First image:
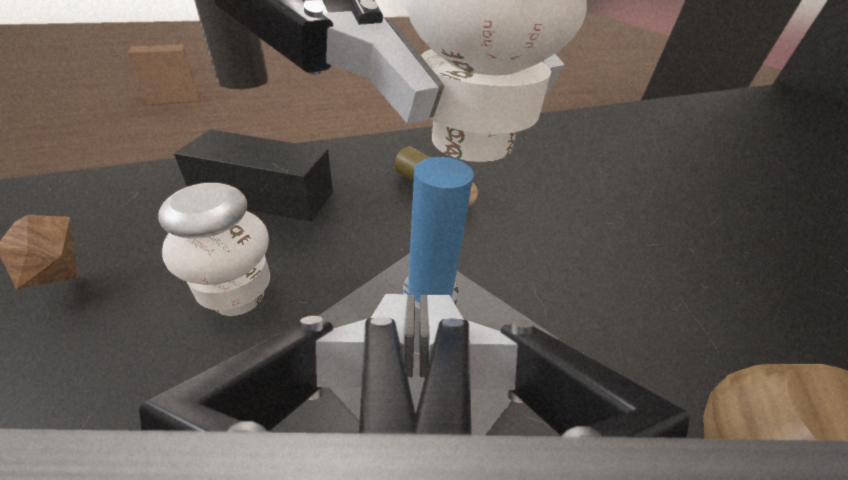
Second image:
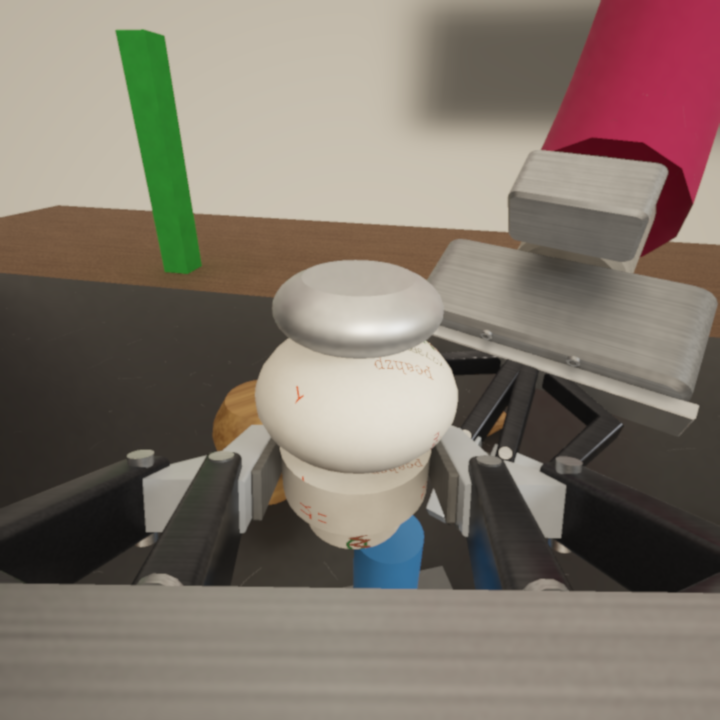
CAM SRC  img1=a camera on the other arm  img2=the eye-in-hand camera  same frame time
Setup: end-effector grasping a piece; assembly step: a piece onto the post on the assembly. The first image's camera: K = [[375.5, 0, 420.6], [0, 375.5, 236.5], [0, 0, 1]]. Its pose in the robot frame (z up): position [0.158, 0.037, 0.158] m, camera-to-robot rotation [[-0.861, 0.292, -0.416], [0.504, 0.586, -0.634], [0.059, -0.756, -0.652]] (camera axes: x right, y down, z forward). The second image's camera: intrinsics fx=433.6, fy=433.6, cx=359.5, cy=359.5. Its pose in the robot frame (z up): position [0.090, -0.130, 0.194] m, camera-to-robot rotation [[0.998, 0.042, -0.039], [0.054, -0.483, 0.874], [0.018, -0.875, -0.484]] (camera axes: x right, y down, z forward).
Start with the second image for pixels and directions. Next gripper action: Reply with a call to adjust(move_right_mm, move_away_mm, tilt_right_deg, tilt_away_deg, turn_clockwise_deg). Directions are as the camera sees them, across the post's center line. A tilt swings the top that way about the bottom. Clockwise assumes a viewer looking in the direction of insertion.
adjust(9.6, -0.1, 0, 0, 0)
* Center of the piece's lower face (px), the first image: [472, 142]
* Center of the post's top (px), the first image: [443, 171]
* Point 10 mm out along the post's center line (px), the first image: [447, 143]
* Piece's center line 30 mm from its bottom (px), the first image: [488, 38]
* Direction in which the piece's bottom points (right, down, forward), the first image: [-0.06, 0.76, 0.65]
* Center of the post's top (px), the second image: [388, 532]
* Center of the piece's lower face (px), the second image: [354, 508]
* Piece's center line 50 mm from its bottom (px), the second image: [357, 340]
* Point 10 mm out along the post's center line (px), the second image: [390, 506]
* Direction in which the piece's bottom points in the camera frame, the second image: [-0.02, 0.87, 0.48]
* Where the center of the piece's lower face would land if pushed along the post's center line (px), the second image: [354, 530]
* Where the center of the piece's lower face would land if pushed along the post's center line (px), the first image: [468, 165]
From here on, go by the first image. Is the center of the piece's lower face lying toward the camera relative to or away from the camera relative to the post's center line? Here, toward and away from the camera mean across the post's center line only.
Away
